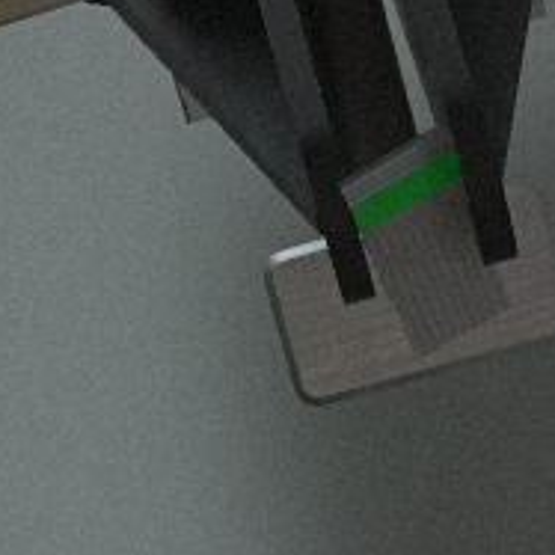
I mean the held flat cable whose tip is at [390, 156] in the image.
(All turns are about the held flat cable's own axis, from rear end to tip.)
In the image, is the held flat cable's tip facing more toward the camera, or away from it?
toward
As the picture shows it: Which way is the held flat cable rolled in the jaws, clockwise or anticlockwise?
anticlockwise
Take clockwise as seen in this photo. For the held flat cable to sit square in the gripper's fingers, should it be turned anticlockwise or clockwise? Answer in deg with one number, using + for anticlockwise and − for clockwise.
-14
